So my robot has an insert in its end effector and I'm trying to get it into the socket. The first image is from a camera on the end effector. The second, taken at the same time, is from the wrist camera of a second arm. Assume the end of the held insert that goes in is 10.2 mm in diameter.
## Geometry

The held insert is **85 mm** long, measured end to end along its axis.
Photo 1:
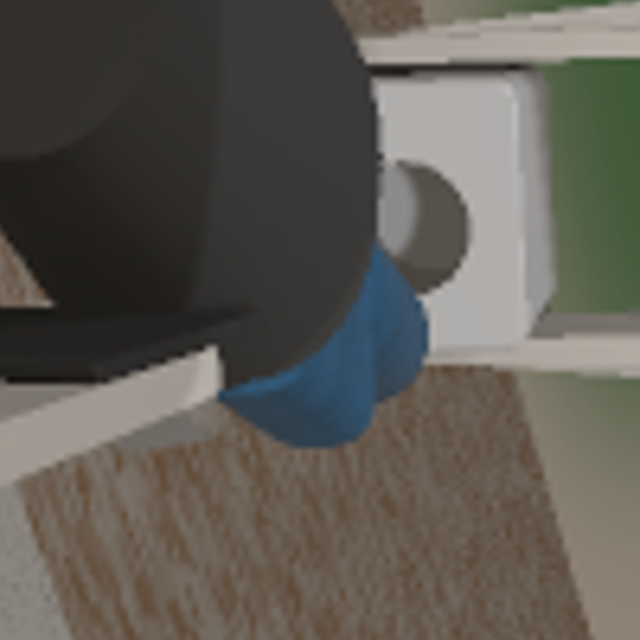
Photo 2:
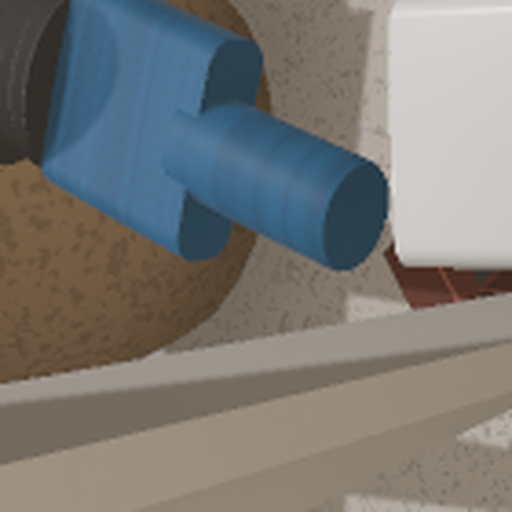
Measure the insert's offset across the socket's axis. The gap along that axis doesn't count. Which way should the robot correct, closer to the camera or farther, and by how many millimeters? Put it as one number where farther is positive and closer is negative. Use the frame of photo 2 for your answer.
-2.2 mm
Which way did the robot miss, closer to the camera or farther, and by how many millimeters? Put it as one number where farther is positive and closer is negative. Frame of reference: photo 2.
+2.2 mm
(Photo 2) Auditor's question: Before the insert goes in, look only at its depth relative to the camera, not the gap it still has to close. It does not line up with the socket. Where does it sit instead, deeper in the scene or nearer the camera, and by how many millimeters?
Deeper in the scene, 2.2 mm
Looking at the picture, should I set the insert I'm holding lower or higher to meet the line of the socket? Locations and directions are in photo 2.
higher
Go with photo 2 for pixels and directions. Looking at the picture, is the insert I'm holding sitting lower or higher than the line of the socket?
lower
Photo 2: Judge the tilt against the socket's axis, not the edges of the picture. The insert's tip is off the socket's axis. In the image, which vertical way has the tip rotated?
Down
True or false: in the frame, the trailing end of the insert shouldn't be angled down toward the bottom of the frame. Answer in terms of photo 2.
False
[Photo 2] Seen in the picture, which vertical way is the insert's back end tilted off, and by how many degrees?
Up, 18°
